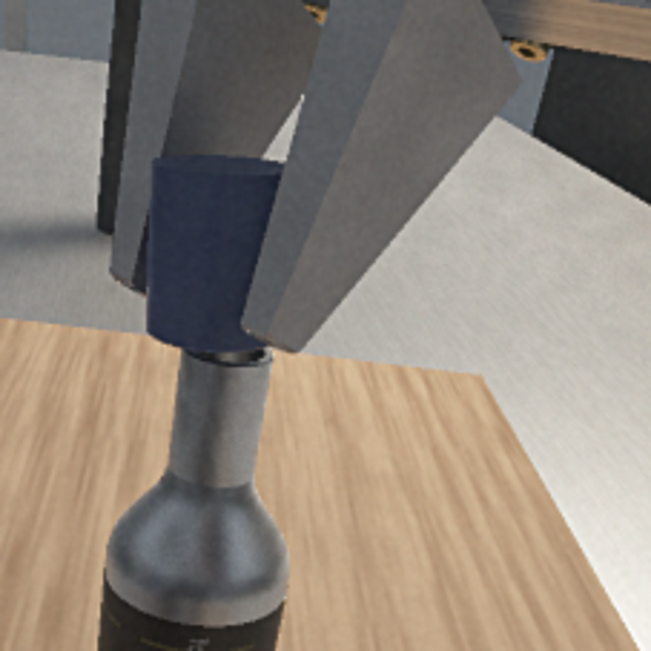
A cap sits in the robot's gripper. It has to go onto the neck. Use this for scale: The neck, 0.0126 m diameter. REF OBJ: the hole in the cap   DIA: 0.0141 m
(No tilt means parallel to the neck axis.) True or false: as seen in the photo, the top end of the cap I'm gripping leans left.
True

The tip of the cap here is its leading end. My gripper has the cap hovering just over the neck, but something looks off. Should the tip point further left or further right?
Further left.

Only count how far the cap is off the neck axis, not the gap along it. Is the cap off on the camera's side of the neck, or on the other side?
the camera's side

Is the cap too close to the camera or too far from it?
Too close

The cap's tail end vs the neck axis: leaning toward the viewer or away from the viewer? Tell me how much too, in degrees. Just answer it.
3° away

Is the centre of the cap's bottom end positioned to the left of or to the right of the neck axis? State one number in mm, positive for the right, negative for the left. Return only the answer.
-2.2

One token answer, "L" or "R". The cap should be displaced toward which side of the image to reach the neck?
R

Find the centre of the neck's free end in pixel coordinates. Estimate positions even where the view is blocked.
(228, 348)

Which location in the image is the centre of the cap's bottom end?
(213, 334)

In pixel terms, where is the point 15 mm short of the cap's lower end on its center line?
(220, 213)

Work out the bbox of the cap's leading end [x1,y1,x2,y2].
[146, 316, 280, 353]

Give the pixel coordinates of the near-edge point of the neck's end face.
(226, 364)

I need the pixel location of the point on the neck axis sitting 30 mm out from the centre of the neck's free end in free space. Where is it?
(262, 105)

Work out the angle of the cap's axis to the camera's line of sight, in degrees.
75

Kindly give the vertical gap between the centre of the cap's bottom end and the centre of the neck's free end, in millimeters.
2.7

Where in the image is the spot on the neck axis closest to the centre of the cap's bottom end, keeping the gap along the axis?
(230, 329)

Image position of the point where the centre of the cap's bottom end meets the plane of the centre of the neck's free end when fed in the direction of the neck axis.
(210, 353)
